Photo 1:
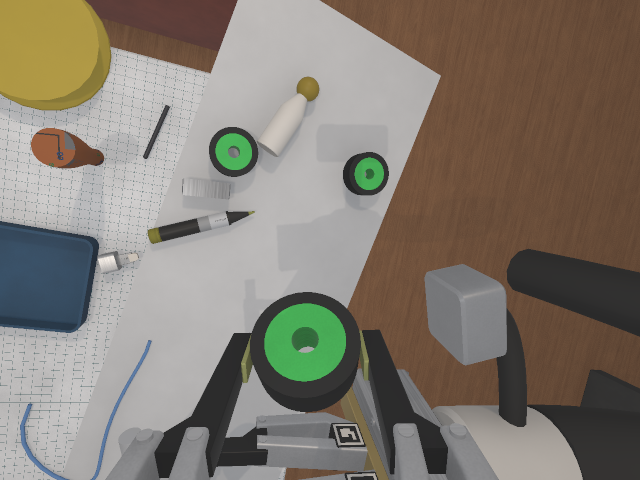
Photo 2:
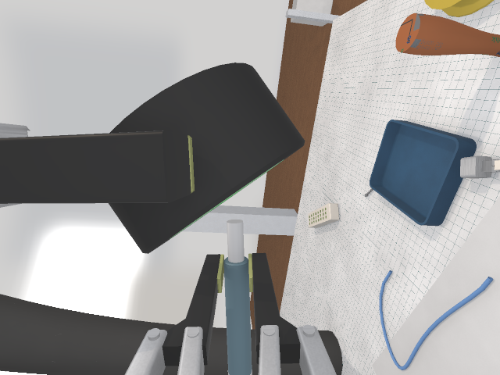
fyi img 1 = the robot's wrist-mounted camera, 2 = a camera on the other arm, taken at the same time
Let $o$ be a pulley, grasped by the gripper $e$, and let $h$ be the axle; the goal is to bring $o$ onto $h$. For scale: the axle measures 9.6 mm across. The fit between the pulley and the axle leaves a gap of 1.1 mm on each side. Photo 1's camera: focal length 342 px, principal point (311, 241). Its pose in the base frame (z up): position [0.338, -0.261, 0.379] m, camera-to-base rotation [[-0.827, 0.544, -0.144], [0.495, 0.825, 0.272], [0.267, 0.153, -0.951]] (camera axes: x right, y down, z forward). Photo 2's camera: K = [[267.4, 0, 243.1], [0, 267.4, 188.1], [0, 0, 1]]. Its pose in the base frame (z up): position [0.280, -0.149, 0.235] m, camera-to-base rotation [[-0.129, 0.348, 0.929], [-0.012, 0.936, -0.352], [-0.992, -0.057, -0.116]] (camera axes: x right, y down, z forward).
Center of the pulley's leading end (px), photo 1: (307, 358)
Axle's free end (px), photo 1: (130, 435)
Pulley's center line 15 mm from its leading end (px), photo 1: (305, 345)
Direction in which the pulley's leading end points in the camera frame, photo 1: [0.04, 0.65, 0.76]
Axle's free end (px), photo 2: (234, 221)
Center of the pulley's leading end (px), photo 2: (228, 198)
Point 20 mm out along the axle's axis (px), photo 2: (233, 187)
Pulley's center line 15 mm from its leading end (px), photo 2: (195, 151)
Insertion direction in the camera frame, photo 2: [0.03, 0.99, 0.12]
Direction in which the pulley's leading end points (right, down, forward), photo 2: [0.57, 0.82, -0.01]
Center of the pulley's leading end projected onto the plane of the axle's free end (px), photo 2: (231, 296)
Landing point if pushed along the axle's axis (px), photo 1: (309, 405)
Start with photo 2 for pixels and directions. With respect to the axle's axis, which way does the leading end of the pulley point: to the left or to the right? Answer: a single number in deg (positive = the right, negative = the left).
33
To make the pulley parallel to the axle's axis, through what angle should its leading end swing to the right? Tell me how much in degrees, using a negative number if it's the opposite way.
-33
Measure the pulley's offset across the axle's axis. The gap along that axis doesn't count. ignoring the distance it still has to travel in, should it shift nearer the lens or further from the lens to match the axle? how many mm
further from the lens, 84.1 mm
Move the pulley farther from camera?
Yes
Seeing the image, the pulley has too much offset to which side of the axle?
The left
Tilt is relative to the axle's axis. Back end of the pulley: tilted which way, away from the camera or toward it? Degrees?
Away from the camera, 9°
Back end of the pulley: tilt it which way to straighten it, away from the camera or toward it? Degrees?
Toward the camera, 9°
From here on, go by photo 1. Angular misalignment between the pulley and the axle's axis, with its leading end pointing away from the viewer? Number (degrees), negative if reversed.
32
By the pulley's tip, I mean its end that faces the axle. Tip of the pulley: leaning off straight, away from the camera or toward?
Away
